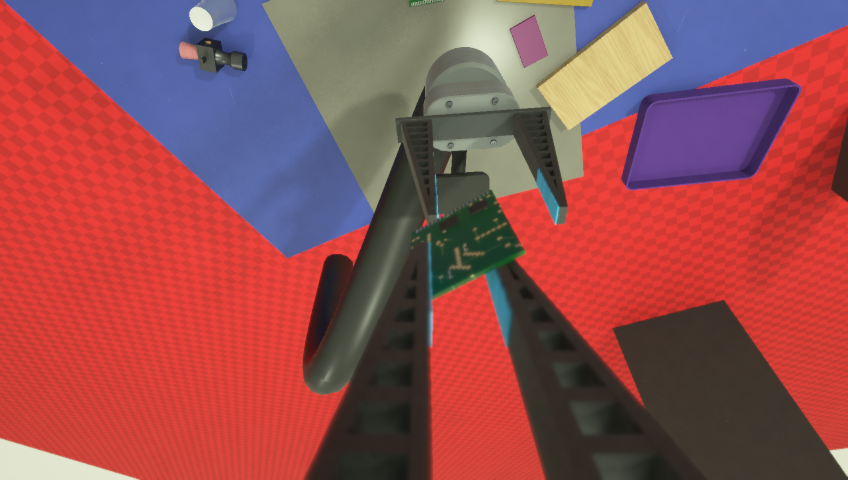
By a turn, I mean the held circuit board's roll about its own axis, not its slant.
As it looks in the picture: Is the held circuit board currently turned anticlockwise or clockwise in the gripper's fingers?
Anticlockwise
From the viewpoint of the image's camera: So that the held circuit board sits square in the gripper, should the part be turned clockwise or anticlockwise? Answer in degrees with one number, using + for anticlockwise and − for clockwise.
-31
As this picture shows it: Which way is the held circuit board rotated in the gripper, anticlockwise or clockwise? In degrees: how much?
Anticlockwise, 31°
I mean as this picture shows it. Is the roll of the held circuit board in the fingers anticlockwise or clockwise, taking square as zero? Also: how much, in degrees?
Anticlockwise, 31°
